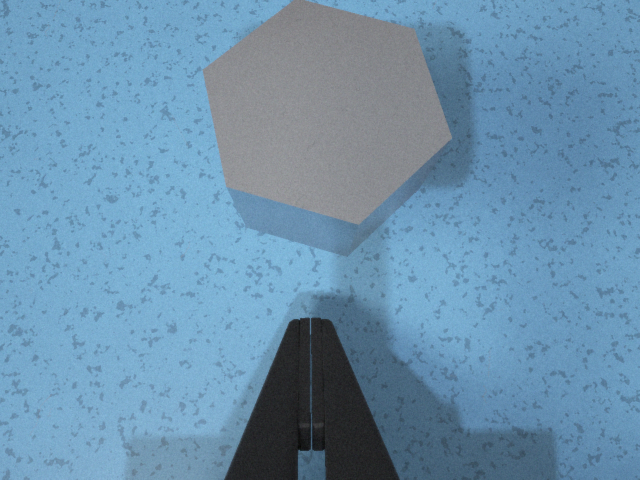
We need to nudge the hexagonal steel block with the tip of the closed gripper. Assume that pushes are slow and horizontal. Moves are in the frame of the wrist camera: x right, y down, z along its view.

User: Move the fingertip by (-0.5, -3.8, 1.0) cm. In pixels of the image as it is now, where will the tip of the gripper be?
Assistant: (293, 173)

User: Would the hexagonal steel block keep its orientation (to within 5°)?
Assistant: No.

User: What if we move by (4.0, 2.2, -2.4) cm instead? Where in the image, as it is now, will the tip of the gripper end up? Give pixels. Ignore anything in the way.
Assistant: (527, 478)

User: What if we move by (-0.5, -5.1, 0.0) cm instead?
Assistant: (287, 110)

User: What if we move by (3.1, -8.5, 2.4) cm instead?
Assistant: (419, 17)
